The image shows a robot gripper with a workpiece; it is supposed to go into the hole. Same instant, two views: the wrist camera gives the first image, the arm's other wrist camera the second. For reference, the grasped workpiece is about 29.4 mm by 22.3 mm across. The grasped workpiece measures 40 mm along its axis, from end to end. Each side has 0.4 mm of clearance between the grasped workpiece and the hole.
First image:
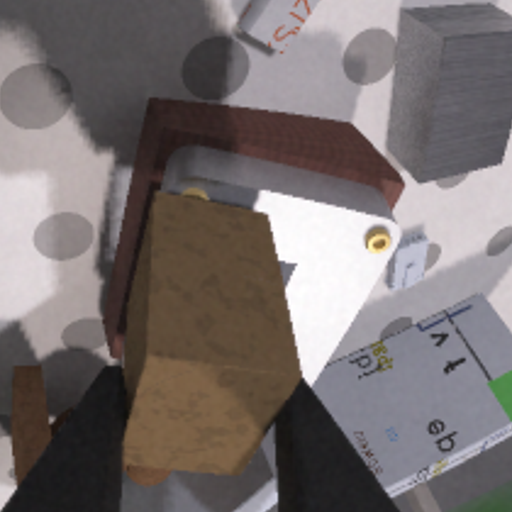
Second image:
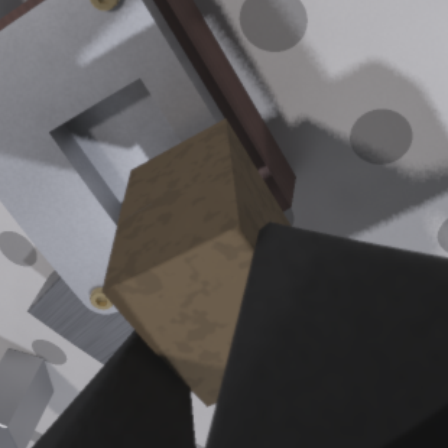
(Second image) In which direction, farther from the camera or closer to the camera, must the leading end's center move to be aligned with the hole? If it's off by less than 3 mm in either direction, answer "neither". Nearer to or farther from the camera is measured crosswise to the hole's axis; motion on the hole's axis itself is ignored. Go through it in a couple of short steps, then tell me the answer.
The second image: leading end at (213, 199), hole at (132, 164)
The first image: leading end at (194, 260), hole at (227, 303)
Let g be the gap along the axis, d the offset away from the second image's camera, and s the offset to the right in the second image
s ≈ 17.8 mm
In the second image it looks 2.8 mm out along the axis: 0.43 g + 0.89 d - 0.16 s = 2.8
In the first image it looks -9.5 mm out along the axis: 0.7 g - 0.39 d - 0.6 s = -9.5
Solving: g = 4.1 mm, d = 4.4 mm
Final answer: Closer
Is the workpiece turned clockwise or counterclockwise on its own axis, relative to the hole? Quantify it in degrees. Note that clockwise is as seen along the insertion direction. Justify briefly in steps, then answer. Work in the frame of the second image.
Across its leading end, its midline runs from (168, 222) to (260, 175)
Matched to the hole, that would run from (168, 222) to (260, 175)
So it's rolled about 0°
Final answer: 0°
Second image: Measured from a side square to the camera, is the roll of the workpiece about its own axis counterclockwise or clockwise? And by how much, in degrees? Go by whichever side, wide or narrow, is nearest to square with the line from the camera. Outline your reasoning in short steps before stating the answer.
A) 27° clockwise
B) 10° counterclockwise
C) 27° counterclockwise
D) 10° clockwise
Across its leading end, its midline runs from (168, 222) to (260, 175)
Square to the camera, that would run from (160, 202) to (267, 196)
So it's rolled about 27° counterclockwise
Final answer: C
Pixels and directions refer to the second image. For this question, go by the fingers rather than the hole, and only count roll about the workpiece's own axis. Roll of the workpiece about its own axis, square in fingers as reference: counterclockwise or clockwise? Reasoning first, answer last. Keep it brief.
Across its leading end, its midline runs from (168, 222) to (260, 175)
Square in the fingers, that would run from (176, 231) to (253, 166)
So it's rolled about 14° clockwise
Final answer: Clockwise
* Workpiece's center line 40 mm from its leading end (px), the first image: (200, 424)
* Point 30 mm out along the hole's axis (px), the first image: (237, 411)
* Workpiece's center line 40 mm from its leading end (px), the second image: (221, 328)
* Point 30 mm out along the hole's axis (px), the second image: (112, 240)
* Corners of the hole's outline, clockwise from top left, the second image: (48, 132), (140, 77), (215, 194), (126, 239)
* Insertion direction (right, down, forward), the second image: [-0.05, -0.34, 0.94]
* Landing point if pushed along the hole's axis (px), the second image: (213, 191)
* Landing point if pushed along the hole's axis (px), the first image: (193, 248)
